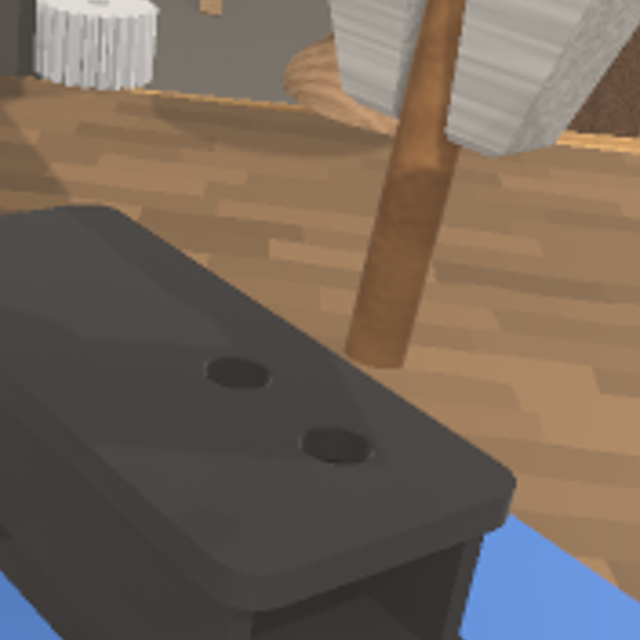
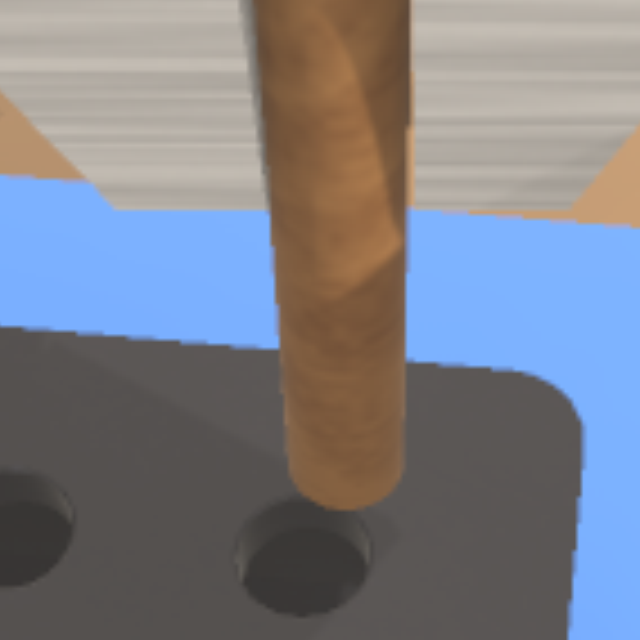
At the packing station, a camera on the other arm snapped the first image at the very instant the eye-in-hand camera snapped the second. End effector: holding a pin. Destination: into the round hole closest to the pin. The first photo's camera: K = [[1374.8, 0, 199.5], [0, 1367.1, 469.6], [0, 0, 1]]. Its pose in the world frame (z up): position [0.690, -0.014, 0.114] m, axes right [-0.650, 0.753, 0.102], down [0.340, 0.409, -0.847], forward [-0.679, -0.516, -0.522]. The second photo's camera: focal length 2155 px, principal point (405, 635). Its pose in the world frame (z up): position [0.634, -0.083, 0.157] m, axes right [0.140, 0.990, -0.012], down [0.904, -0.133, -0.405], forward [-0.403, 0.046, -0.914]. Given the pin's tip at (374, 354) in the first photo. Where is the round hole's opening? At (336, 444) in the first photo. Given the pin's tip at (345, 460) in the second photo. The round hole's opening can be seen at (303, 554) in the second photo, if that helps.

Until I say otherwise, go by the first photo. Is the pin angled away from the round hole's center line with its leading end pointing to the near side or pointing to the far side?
near side

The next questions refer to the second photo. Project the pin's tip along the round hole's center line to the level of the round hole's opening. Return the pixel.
(353, 558)

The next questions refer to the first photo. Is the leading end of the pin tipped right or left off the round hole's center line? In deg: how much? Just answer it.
3° left

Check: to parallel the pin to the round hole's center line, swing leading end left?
no

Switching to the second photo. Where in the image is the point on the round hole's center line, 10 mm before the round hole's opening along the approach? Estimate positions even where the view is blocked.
(293, 478)

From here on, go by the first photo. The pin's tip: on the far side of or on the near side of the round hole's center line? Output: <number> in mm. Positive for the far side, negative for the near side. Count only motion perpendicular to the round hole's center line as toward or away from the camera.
-2.1

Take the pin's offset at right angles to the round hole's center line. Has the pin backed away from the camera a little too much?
No

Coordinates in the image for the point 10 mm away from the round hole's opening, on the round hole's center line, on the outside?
(350, 364)

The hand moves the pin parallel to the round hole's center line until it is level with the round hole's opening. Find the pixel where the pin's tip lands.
(355, 457)

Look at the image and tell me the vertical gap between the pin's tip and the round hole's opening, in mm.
12.6

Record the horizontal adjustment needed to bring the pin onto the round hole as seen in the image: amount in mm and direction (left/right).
2.3 mm left

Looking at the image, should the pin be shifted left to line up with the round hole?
Yes

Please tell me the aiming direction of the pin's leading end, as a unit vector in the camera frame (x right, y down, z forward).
[-0.16, 0.85, 0.50]

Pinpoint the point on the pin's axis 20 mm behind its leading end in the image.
(420, 171)

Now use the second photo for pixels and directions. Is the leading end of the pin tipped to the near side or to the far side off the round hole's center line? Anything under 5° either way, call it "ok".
ok

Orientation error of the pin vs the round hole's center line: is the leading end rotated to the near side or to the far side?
near side

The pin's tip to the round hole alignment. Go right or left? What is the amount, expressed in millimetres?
3.0 mm left

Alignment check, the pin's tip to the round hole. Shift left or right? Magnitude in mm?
3.0 mm left

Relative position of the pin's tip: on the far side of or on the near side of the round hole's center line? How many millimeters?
0.6 mm to the near side
